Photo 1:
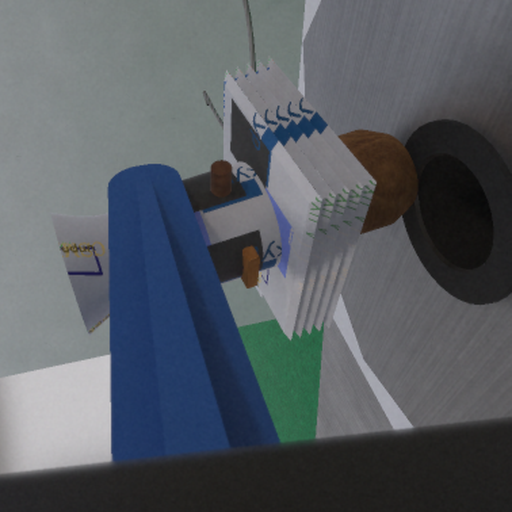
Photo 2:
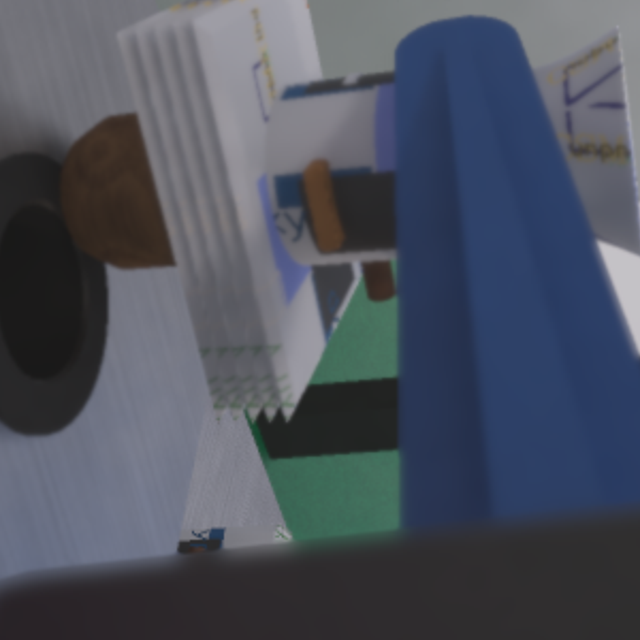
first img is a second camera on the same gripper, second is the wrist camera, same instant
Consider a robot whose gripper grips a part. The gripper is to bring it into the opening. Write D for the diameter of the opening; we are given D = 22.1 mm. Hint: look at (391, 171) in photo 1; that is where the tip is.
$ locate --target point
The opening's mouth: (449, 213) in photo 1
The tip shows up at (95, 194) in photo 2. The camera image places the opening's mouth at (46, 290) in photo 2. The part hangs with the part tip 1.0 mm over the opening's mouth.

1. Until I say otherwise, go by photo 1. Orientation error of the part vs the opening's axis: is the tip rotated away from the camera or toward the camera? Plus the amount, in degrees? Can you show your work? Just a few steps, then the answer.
If it were straight, the part would be seen about 64° from end-on
It's seen about 61° from end-on
Its tail end leans 64 - 61 = 3° toward the camera, so its tip points away from the camera
=> away, 3 degrees

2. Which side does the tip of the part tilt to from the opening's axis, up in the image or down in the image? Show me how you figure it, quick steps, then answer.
Tip at (391, 171)
50 mm back along its center line: (172, 241)
If it were straight, that would be at (165, 222)
The difference has a component of 19.6 px down in the image
At about 4.53 px/mm, that's 19.6 / 4.53 = 4.3 mm
Its tail end leans asin(4.3 / 50) = 5° that way, so its tip points up in the image
=> up

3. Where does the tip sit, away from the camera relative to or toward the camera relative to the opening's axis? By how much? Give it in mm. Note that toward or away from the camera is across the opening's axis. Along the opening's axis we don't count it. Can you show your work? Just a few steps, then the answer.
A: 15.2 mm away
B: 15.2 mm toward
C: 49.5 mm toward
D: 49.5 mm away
Photo 1: tip at (391, 171), opening at (449, 213)
Photo 2: tip at (95, 194), opening at (46, 290)
Let g be the gap along the axis, d the offset away from photo 1's camera, and s the offset downward in photo 1
s ≈ -10.8 mm
In photo 1 it looks 8.1 mm out along the axis: 0.87 g + 0.49 d + 0.02 s = 8.1
In photo 2 it looks -12.6 mm across the axis (down is positive): -0.98 d - 0.21 s = -12.6
Solving: g = 1.0 mm, d = 15.2 mm
=> A

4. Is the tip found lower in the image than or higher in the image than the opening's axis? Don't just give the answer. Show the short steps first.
Tip at (391, 171), opening at (449, 213)
Gap along the axis ≈ 1.0 mm
Pushed straight in, it lands at (395, 170)
Its miss has a component of 53.3 px up in the image
Scale that way ≈ 4.92 px/mm
Offset = 53.3 / 4.92 = 10.8 mm
=> higher
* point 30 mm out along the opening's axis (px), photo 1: (291, 248)
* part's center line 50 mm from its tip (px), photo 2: (440, 160)
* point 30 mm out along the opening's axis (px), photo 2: (272, 264)
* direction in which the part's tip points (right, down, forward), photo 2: [-0.95, 0.11, 0.29]
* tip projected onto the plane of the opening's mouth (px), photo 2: (88, 195)

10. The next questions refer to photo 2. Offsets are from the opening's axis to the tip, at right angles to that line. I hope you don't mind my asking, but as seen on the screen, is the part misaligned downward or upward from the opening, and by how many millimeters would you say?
Upward, 11.8 mm

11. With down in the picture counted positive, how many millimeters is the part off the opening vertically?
-11.8 mm

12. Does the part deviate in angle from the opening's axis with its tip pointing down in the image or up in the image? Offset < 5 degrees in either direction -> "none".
none

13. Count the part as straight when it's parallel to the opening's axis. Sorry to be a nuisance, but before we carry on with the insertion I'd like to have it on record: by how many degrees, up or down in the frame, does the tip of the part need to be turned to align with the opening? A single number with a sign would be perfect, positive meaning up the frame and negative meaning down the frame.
-2°
